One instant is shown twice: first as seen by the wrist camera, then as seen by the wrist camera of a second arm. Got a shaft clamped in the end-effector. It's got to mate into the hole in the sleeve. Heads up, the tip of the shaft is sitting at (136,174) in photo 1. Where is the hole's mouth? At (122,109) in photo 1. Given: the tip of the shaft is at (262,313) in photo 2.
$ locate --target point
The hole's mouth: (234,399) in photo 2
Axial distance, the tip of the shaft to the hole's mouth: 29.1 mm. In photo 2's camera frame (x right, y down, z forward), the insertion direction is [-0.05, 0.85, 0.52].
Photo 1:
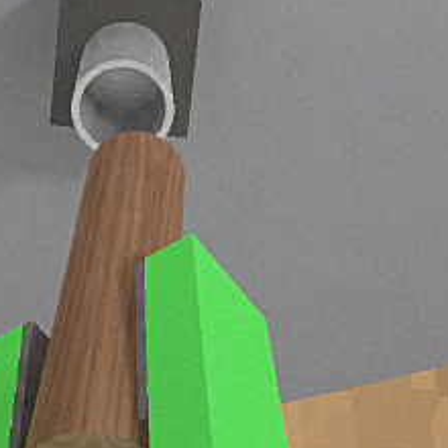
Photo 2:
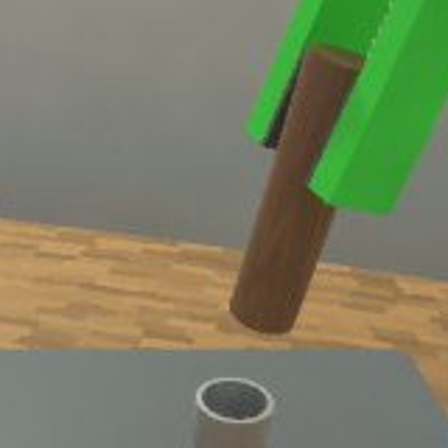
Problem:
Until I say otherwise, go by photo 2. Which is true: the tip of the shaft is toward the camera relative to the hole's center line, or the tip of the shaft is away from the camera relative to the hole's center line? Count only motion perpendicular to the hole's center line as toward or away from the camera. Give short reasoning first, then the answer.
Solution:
Photo 2: tip at (262,313), hole at (234,399)
Photo 1: tip at (136,174), hole at (122,109)
Let g be the gap along the axis, d the offset away from photo 2's camera, and s the offset to the right in photo 2
s ≈ 4.6 mm
In photo 2 it looks 25.8 mm out along the axis: 0.82 g + 0.57 d - 0.01 s = 25.8
In photo 1 it looks 3.5 mm across the axis (right is positive): 1.0 d + 0.04 s = 3.5
Solving: g = 29.2 mm, d = 3.3 mm
=> Away
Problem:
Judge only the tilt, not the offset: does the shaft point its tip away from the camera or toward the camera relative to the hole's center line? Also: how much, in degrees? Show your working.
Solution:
If it were straight, the shaft would be seen about 62° from end-on
It's seen about 58° from end-on
Its back end leans 62 - 58 = 4° toward the camera, so its tip points away from the camera
=> Away, 4°
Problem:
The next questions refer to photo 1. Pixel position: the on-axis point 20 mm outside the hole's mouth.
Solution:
(121,138)
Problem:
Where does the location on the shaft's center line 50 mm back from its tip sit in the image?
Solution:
(114,340)
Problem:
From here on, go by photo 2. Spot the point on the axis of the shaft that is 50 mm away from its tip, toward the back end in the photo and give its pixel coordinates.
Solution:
(313,159)
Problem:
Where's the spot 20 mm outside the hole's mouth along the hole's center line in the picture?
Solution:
(242,343)
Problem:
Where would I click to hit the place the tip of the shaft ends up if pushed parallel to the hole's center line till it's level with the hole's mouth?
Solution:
(250,395)
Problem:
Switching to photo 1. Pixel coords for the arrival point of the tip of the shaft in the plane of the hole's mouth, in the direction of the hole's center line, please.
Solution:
(136,128)
